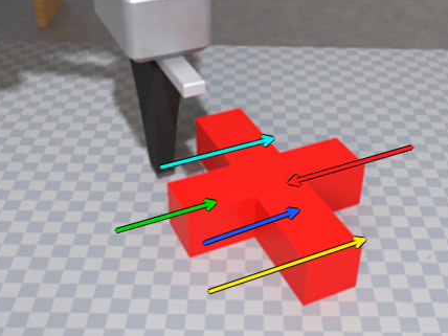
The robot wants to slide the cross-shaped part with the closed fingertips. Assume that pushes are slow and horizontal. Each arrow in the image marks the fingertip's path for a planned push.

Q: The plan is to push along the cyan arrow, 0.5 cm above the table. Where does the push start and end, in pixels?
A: From [161, 167] to [272, 138]

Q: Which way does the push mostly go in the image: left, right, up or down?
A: right

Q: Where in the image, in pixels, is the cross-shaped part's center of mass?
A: [267, 193]

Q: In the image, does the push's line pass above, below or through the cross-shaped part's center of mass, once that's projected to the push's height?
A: Above it

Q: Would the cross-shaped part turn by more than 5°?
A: Yes.
